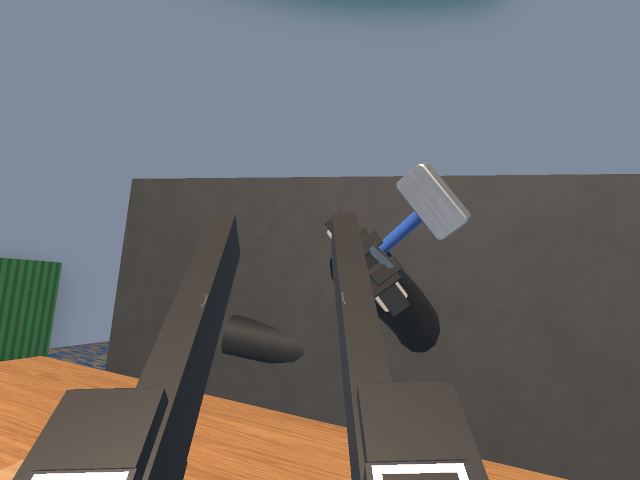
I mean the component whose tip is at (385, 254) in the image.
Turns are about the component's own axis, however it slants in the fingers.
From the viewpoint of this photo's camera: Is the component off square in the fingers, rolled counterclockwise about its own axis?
Yes
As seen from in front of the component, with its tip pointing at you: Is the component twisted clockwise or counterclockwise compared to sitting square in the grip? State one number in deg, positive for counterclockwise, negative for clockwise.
9.2
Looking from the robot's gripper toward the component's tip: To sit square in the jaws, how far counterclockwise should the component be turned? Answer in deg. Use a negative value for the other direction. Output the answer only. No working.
9.2
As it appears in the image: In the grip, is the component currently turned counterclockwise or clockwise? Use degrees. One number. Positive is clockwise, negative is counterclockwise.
-9.2
